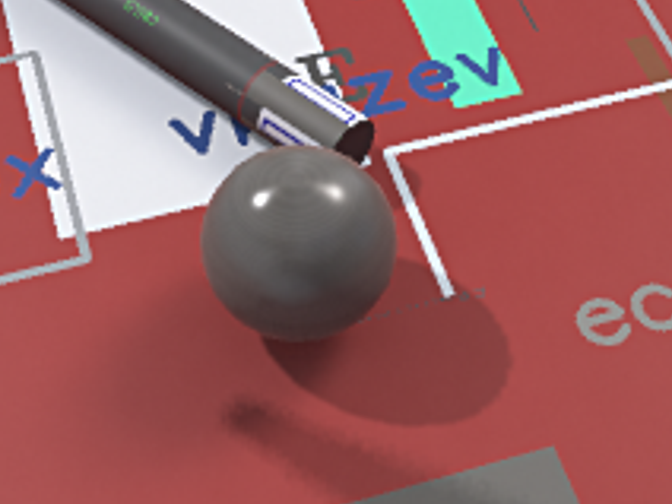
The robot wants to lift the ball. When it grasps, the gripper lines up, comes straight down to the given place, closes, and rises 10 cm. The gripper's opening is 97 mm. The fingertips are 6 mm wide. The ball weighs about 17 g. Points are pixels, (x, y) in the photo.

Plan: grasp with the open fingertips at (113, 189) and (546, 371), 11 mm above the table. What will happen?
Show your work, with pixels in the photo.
Way in: clear.
The fingers overlap it by 27 mm from their tips.
Width at the pads: 37 mm
Once gripped, the pads press on it head-on.
Weight: about 17 g
Center of mass: (299, 243), 1 mm horizontally from the middle of where it's gripped
The pads can hold that.
Answer: It's held firmly, and lifts cleanly.
